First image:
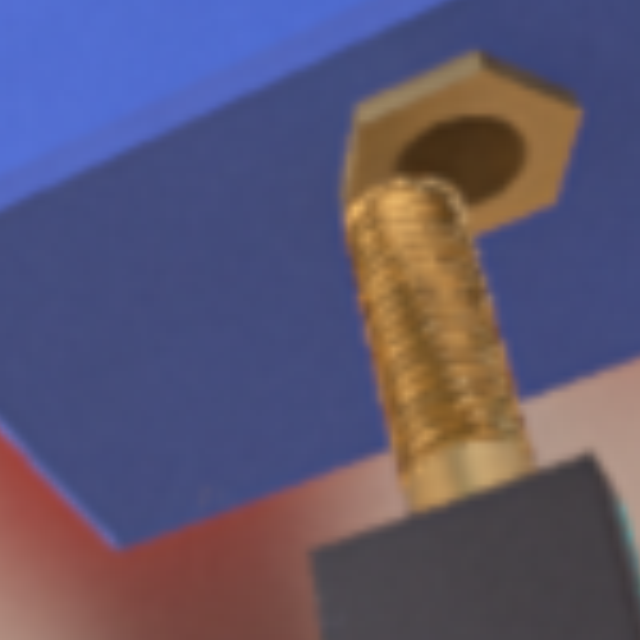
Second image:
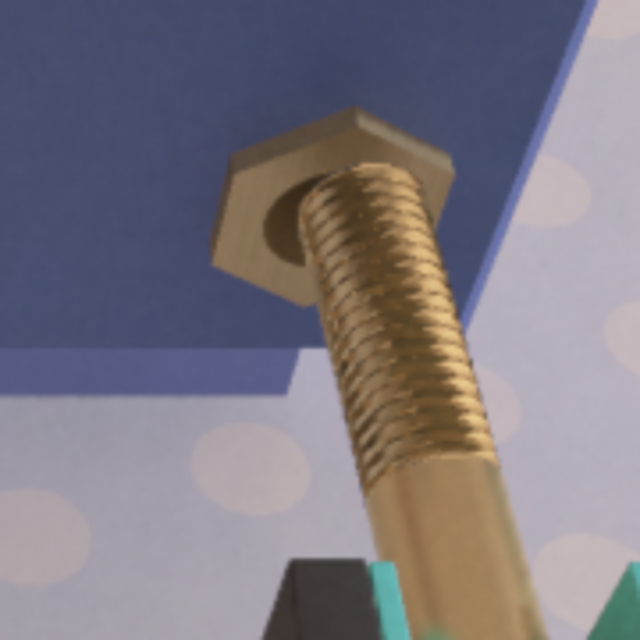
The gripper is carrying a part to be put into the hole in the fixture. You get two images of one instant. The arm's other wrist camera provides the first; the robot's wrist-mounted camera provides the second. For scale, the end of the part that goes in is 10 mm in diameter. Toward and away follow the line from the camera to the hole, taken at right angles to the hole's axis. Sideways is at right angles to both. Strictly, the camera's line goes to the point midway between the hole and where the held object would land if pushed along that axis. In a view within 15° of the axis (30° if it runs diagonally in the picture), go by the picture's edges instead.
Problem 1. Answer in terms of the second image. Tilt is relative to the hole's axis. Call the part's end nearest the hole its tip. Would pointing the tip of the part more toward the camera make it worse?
Yes

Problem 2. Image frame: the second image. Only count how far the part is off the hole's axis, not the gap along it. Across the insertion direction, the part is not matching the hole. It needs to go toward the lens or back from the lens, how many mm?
Back from the lens, 4.8 mm.

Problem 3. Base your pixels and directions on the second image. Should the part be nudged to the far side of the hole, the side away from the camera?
Yes

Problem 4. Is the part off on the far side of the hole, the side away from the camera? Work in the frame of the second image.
No

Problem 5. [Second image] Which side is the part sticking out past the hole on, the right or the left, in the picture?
right
